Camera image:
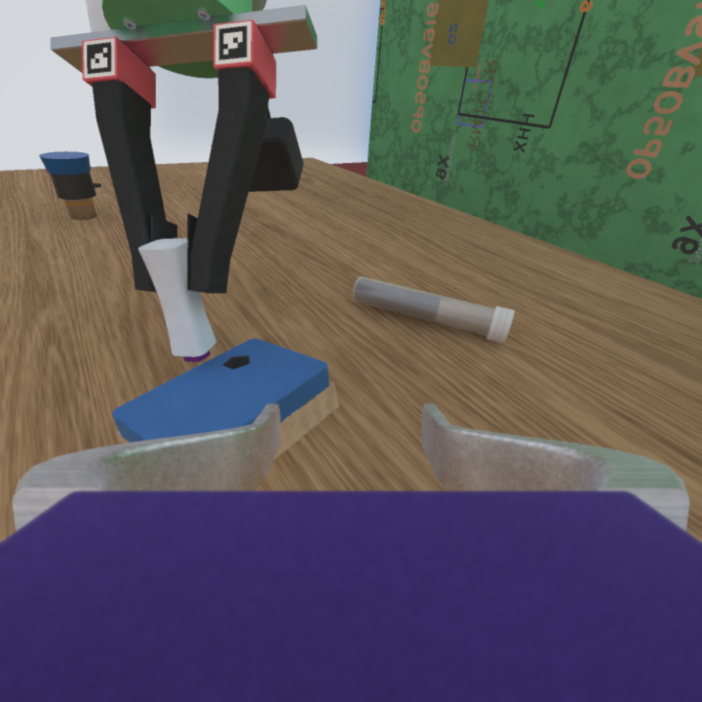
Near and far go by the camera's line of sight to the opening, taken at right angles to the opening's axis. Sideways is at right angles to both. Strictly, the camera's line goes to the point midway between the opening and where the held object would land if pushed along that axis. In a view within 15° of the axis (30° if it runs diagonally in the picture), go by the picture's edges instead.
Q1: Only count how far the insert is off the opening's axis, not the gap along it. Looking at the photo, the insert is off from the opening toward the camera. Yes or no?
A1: No
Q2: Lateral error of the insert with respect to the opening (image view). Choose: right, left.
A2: Left
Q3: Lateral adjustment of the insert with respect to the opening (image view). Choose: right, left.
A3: Right
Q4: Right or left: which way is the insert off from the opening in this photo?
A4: It's off to the left.
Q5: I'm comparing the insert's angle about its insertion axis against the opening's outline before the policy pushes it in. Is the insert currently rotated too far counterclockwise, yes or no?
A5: Yes.
